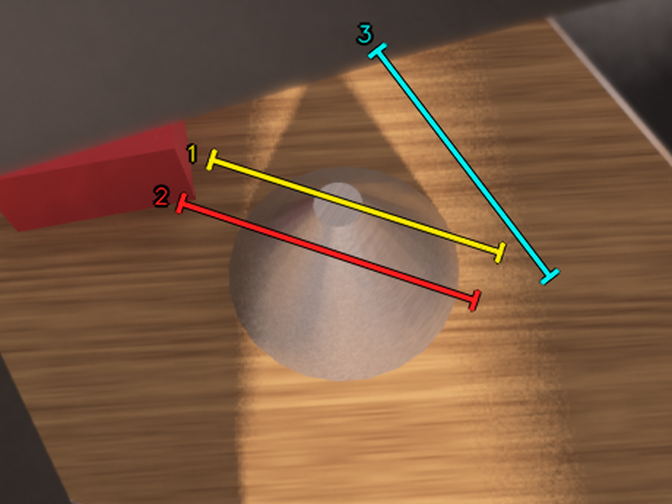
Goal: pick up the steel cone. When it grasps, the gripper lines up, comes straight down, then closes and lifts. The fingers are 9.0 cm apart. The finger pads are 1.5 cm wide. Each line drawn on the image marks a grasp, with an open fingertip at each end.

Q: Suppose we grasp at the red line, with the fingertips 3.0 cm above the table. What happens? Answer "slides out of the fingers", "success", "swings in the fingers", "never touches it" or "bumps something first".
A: slides out of the fingers
